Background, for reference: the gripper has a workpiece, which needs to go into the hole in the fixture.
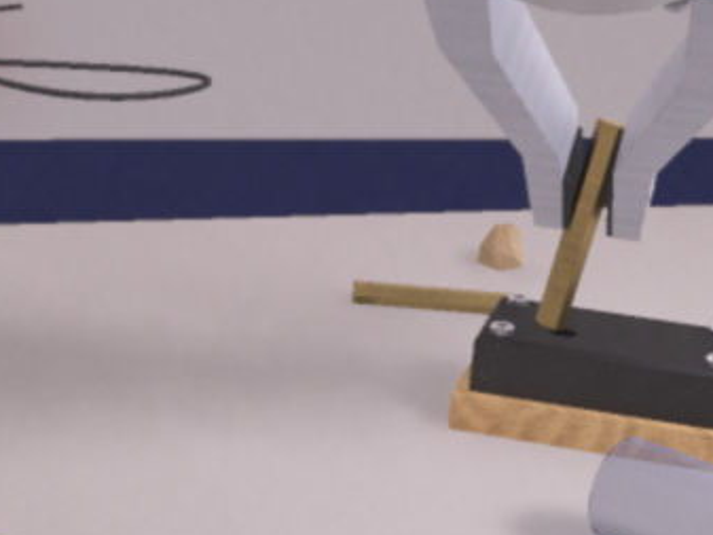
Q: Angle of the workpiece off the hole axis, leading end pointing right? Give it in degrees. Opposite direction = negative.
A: -10
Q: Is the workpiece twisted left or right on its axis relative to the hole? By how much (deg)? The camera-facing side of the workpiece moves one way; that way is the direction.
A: Unclear from this view: somewhere between 11° left and 22° right. A closer look or another angle would help.
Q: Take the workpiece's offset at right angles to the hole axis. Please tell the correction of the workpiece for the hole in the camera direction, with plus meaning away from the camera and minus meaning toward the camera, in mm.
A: +12.1 mm
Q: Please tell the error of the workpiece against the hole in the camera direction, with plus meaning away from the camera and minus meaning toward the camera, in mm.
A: -12.1 mm
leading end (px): [549, 325]
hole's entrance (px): [562, 332]
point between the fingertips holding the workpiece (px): [593, 205]
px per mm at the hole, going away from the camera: 1.3
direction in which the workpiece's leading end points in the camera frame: [-0.26, 0.88, 0.39]
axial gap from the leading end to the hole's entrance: 5.1 mm
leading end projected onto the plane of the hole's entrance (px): [546, 346]
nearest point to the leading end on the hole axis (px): [565, 311]
